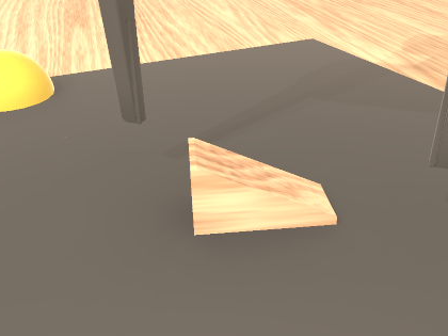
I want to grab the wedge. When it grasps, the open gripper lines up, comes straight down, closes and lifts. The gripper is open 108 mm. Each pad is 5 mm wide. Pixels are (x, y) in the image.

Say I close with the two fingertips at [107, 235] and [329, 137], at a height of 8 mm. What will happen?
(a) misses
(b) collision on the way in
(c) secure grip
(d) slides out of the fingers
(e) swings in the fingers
d
